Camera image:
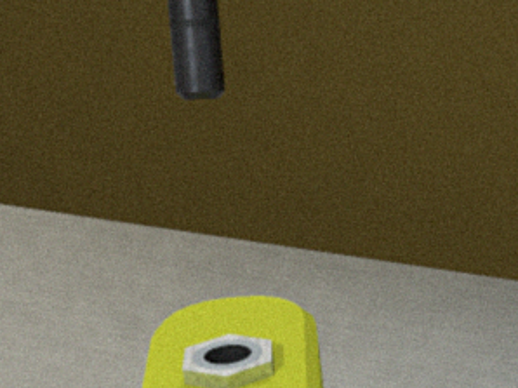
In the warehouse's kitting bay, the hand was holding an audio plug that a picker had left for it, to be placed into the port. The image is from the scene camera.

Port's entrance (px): [227, 354]
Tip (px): [201, 99]
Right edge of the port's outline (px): [251, 351]
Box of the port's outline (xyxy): [203, 344, 251, 364]
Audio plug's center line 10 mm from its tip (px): [194, 19]
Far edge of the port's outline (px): [226, 344]
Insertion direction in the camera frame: [0.03, 0.88, 0.48]
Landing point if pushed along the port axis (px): [238, 352]
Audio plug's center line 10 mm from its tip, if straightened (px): [190, 21]

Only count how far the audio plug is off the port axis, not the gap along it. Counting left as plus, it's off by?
-1.5 mm

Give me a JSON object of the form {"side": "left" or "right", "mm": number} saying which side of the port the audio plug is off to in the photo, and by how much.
{"side": "right", "mm": 1.5}

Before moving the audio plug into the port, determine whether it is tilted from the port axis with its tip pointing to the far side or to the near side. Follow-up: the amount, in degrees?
Near side, 13°

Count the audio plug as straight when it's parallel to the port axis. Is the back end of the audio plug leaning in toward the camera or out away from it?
away

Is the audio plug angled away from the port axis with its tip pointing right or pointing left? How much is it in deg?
Left, 3°
